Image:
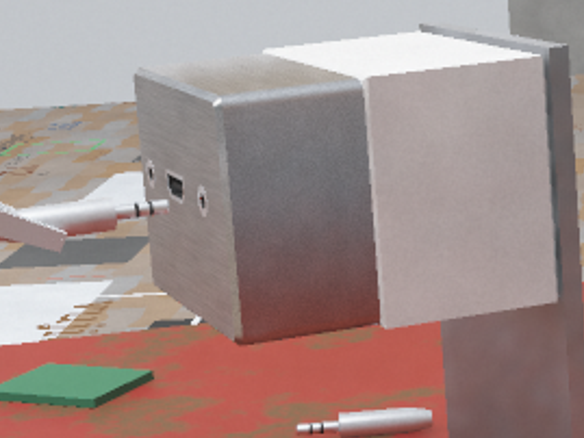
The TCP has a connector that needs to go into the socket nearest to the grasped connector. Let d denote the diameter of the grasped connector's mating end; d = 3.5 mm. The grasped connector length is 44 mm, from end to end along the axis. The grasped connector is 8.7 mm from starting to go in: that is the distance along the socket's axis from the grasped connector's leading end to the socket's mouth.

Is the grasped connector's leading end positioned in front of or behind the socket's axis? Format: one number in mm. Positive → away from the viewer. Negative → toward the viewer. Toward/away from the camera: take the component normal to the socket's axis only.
0.0
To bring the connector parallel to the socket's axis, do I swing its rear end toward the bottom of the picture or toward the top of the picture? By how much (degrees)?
0°
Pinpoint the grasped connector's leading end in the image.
[168, 206]
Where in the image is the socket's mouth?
[202, 201]
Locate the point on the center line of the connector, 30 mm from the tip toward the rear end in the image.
[47, 222]
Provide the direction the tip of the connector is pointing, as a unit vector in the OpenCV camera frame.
[0.95, -0.13, 0.30]
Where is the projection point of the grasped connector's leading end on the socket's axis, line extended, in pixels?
[168, 206]
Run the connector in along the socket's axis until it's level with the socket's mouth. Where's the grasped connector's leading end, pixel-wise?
[202, 201]
